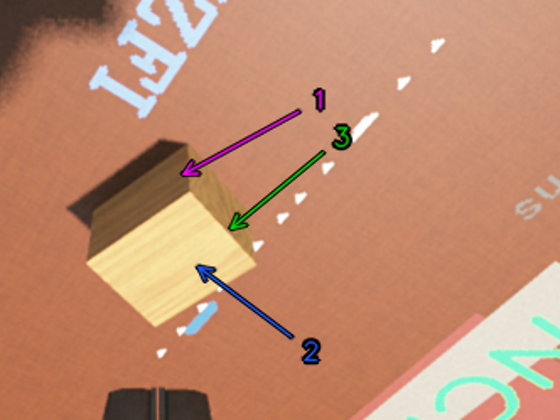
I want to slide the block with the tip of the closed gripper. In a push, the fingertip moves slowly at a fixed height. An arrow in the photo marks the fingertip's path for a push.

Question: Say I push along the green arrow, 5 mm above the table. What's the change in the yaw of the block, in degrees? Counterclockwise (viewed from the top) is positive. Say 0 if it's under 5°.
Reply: -21
